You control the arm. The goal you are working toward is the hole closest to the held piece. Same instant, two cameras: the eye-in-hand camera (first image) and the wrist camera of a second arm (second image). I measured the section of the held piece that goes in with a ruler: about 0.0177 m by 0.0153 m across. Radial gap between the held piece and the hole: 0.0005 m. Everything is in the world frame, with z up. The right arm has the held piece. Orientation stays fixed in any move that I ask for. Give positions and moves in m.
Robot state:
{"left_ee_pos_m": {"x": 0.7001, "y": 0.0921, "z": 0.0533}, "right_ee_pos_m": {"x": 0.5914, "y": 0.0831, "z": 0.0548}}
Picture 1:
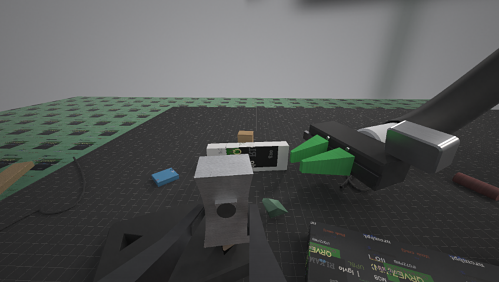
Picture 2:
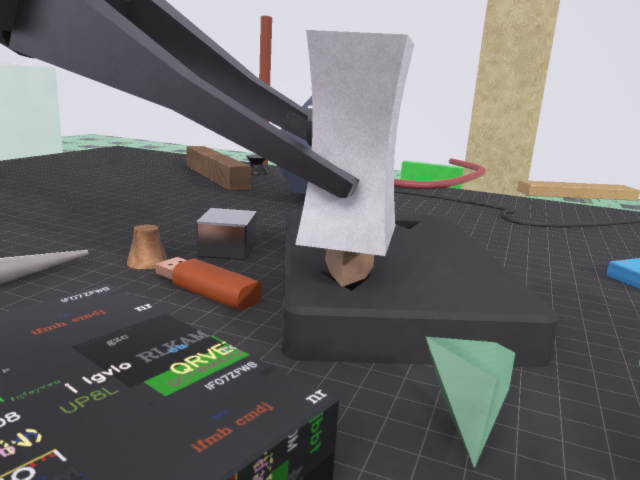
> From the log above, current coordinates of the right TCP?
{"x": 0.5914, "y": 0.0831, "z": 0.0548}
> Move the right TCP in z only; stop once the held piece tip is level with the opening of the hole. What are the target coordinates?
{"x": 0.5914, "y": 0.0831, "z": 0.0546}
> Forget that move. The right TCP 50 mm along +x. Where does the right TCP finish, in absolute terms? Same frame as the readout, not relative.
{"x": 0.6414, "y": 0.0831, "z": 0.0548}
